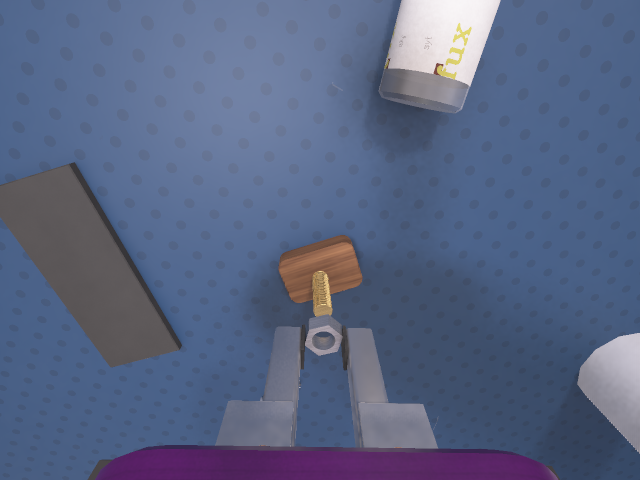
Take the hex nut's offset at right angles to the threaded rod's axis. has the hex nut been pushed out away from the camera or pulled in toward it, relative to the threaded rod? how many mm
pushed out away from the camera, 1.7 mm
